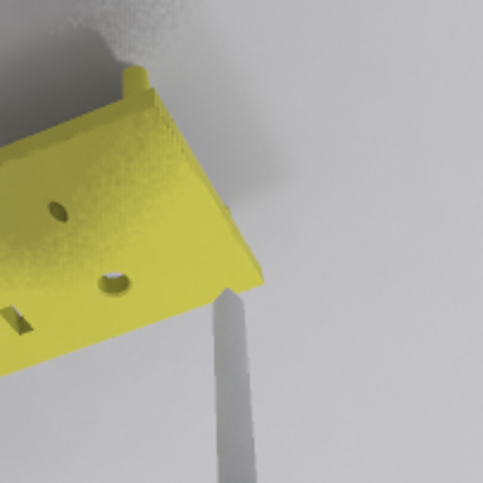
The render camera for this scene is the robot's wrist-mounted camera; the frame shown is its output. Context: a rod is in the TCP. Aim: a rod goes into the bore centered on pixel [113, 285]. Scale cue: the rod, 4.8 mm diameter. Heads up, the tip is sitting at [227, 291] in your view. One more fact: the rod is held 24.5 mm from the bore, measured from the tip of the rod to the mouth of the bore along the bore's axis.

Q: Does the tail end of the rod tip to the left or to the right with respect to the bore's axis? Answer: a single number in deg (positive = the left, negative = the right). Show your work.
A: Tip at [227, 291]
20 mm back along its center line: [233, 401]
If it were straight, that would be at [246, 415]
The difference has a component of 12.9 px to the left
At about 7.41 px/mm, that's 12.9 / 7.41 = 1.7 mm
Its tail end leans asin(1.7 / 20) = 5° that way, so its tip points to the right
Answer: 5

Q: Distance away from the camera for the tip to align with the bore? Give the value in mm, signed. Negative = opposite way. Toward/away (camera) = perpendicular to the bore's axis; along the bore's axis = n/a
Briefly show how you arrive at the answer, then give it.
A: Tip at [227, 291], bore at [113, 285]
Gap along the axis ≈ 24.5 mm
Pushed straight in, it lands at [210, 176]
Its miss has a component of 99.0 px nearer to the camera
Scale that way ≈ 3.73 px/mm
Offset = 99.0 / 3.73 = 26.5 mm
Answer: 26.5

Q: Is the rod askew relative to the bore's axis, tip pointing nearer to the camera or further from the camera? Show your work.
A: If it were straight, the rod would be seen about 52° from end-on
It's seen about 43° from end-on
Its tail end leans 52 - 43 = 9° nearer to the camera, so its tip points further from the camera
Answer: further
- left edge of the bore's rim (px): [97, 286]
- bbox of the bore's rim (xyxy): [97, 274, 129, 296]
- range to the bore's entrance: 18.2 cm
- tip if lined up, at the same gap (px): [115, 405]
